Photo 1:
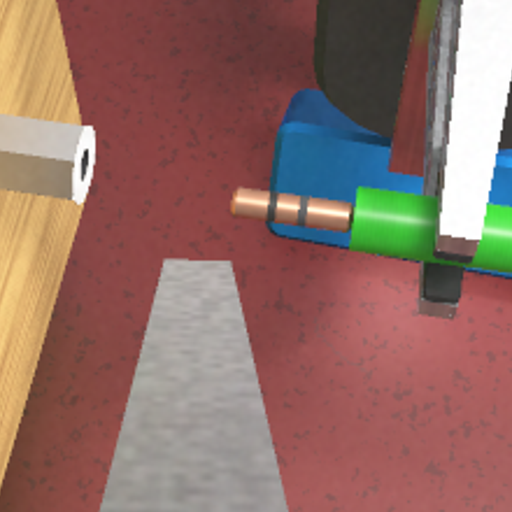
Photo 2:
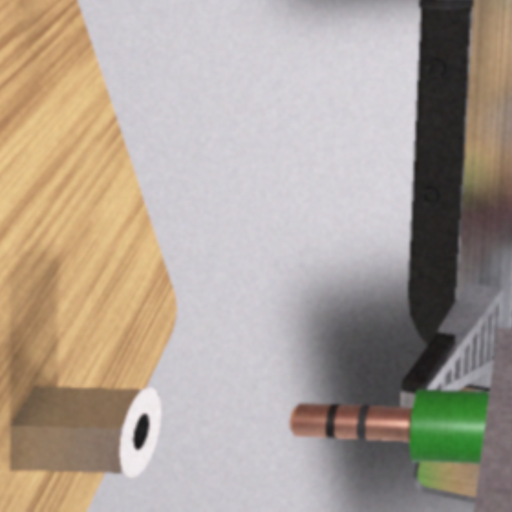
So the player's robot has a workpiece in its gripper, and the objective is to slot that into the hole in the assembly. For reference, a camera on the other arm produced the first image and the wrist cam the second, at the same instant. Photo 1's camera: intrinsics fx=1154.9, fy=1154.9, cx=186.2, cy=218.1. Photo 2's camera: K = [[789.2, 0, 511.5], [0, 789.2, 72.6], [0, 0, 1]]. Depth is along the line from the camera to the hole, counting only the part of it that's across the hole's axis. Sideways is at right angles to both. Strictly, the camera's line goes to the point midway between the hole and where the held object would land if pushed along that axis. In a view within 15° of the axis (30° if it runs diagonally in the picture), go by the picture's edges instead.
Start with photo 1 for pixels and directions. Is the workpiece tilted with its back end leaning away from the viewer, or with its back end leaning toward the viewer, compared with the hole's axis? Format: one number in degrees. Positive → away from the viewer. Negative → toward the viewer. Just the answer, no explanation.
1
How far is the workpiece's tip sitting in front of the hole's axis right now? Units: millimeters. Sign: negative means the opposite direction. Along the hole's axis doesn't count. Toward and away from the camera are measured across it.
-1.5
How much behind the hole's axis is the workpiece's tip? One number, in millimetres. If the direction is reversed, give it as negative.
1.5
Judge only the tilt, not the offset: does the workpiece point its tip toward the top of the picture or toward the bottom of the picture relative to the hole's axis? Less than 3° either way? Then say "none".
none
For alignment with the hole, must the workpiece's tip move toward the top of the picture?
yes
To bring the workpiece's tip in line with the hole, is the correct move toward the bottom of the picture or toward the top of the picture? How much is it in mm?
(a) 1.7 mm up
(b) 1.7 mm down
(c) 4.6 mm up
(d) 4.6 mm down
a
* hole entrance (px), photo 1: (84, 164)
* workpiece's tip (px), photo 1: (232, 201)
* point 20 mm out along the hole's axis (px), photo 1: (252, 189)
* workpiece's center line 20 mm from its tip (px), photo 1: (406, 225)
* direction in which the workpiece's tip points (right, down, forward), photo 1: [-0.98, -0.14, 0.13]
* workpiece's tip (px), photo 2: (293, 419)
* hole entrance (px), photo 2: (141, 431)
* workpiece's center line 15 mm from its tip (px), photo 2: (424, 424)
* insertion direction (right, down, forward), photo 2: [-1.00, -0.02, 0.03]
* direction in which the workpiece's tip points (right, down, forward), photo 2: [-1.00, -0.02, 0.04]
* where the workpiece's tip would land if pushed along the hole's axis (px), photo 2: (138, 415)
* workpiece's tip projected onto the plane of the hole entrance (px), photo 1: (84, 179)
